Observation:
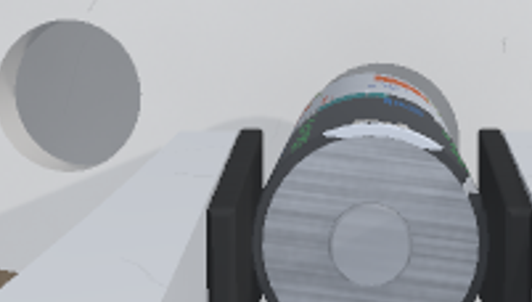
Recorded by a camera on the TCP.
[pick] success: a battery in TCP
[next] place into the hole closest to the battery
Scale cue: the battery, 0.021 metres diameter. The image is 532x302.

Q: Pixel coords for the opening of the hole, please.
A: (381, 141)
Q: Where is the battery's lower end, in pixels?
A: (370, 151)
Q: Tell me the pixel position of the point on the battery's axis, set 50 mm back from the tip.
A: (370, 208)
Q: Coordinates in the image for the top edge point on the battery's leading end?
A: (370, 73)
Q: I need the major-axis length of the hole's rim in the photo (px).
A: 158 px
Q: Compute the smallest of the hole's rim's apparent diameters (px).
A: 153 px
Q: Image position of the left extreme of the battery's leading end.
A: (291, 151)
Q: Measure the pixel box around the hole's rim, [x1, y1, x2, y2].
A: [304, 63, 459, 220]
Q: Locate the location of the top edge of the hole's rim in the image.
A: (381, 63)
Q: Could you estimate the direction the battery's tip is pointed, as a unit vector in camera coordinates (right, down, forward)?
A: [0.00, 0.00, 1.00]
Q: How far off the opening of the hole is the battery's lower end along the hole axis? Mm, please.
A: Can't tell exactly when looking along the axis: probably 0 to 22 mm. A side view would settle it.
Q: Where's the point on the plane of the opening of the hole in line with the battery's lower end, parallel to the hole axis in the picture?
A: (381, 142)
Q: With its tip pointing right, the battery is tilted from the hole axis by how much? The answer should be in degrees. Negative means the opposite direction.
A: -8
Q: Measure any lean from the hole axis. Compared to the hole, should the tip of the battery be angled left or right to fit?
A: Right.
